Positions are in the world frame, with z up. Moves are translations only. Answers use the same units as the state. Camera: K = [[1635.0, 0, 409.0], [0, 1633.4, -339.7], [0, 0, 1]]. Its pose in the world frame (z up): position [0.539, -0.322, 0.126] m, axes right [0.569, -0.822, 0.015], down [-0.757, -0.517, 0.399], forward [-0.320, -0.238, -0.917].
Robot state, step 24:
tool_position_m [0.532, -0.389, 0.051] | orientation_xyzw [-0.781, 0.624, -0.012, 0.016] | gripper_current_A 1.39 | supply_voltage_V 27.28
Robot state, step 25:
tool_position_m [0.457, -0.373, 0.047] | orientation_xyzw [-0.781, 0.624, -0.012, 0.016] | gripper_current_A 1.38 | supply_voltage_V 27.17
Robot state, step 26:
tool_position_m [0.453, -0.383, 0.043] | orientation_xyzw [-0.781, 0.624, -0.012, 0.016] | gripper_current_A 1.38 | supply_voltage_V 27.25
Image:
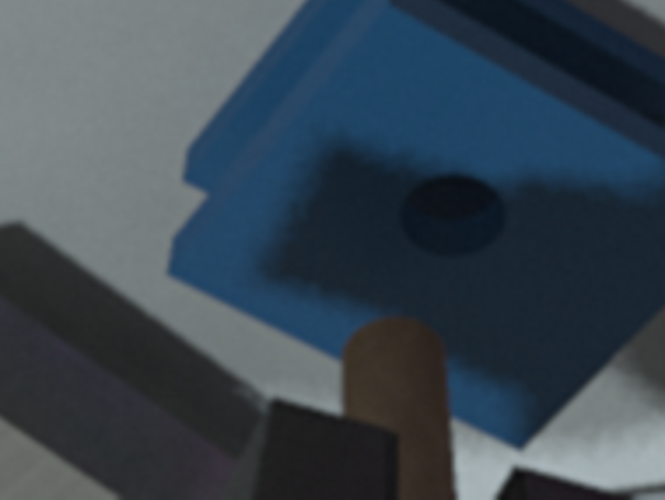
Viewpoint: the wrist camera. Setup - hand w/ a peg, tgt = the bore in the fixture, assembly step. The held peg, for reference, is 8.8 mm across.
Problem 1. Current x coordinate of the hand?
0.453 m
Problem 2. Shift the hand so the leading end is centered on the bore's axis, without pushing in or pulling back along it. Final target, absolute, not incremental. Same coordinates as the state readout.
[0.462, -0.383, 0.043]
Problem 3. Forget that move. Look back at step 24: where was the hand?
[0.532, -0.389, 0.051]
